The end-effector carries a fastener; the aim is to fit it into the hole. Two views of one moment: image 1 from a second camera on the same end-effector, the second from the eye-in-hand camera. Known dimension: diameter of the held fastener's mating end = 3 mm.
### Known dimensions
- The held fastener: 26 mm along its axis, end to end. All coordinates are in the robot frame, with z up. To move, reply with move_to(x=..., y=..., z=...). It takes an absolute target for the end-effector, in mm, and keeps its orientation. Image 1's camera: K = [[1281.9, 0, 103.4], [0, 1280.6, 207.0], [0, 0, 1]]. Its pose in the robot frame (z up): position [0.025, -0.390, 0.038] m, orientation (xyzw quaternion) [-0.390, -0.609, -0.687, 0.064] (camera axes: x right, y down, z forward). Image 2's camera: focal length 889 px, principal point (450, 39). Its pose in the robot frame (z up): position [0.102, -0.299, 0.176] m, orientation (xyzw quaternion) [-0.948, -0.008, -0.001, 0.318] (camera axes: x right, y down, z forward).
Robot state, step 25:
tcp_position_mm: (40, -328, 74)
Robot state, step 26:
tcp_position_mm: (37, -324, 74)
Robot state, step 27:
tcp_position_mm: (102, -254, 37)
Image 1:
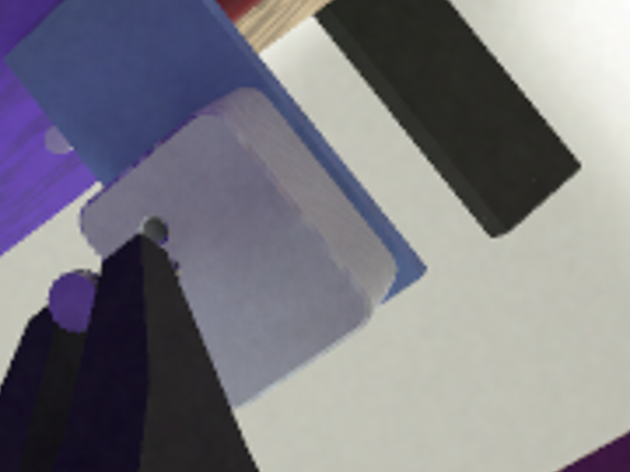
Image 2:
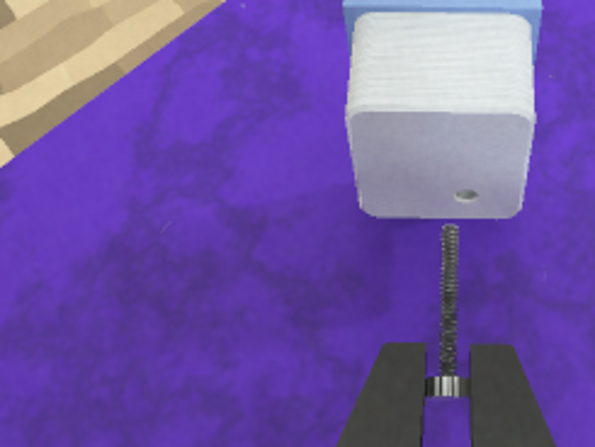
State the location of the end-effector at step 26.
(37, -324, 74)
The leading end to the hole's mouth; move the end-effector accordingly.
move_to(x=105, y=-246, z=31)
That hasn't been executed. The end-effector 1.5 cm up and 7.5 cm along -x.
move_to(x=27, y=-254, z=52)
